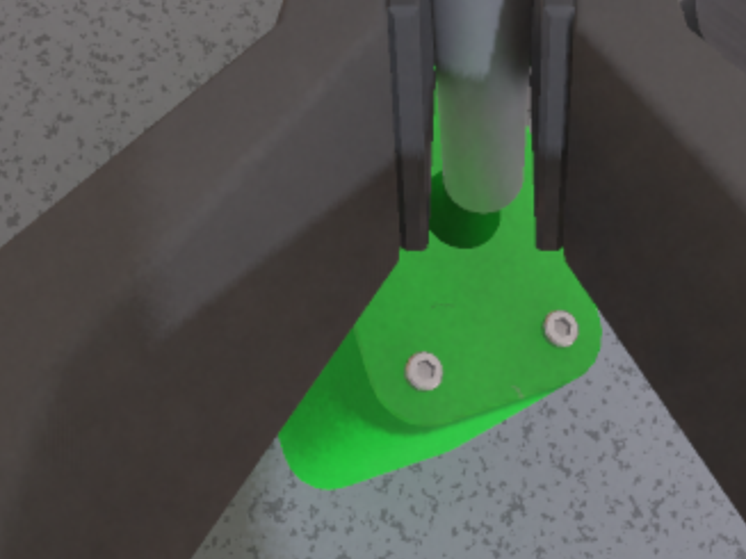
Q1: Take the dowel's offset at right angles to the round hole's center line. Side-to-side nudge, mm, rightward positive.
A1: 2 mm
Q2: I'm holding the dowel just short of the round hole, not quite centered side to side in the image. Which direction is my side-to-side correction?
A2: Rightward.
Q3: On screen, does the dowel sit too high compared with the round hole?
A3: No
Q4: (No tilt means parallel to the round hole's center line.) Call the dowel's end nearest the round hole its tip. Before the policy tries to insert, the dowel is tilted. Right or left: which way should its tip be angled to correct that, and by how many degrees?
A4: Left, 20 degrees
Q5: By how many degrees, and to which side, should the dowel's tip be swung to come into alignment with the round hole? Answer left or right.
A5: 20 degrees, left
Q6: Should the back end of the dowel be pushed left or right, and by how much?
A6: Right, 20°
